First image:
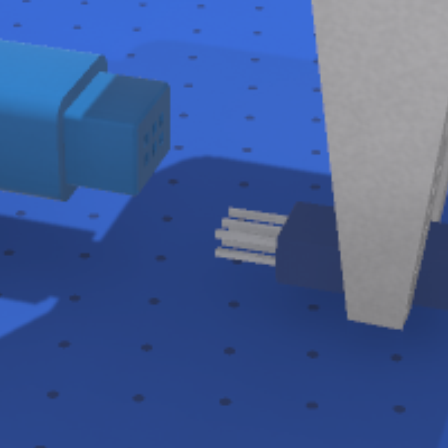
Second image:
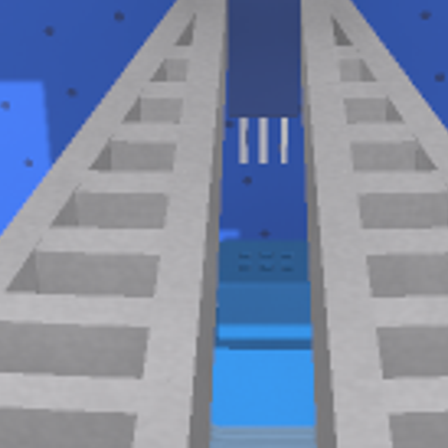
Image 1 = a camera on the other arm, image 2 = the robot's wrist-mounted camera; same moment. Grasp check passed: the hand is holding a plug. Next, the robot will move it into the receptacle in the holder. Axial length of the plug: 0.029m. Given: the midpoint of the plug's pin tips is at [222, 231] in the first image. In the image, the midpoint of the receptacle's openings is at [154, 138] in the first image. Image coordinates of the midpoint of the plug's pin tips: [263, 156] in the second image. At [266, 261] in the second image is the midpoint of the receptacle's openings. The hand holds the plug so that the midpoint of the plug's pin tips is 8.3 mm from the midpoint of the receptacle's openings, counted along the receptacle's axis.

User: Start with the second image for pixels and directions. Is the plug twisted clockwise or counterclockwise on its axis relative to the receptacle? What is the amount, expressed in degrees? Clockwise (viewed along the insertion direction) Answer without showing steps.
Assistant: 0°

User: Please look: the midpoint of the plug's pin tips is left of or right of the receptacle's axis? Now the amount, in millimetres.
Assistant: 0.4 mm left

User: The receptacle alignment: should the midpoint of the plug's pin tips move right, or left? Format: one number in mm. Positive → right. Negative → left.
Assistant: 0.4

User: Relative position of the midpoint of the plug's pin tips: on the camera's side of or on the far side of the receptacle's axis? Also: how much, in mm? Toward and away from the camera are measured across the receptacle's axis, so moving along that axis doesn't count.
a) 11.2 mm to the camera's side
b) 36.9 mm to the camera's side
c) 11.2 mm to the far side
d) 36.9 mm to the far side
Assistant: c

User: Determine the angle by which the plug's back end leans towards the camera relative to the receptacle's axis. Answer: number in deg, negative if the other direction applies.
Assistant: 1

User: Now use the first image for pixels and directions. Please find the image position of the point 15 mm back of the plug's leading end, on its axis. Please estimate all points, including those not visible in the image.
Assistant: [346, 250]

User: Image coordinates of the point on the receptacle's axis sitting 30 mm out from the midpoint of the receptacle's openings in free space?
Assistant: [408, 180]

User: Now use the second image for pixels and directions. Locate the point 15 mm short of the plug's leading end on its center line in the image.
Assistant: [263, 54]

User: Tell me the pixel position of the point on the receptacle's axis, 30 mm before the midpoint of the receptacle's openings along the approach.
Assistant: [266, 49]

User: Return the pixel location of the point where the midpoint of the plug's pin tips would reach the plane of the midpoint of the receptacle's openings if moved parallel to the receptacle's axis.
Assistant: [263, 208]

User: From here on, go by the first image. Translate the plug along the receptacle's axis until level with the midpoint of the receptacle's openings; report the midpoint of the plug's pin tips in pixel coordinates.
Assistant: [156, 220]

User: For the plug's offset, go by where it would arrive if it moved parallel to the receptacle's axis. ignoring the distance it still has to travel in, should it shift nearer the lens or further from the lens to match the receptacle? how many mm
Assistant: nearer the lens, 6.2 mm
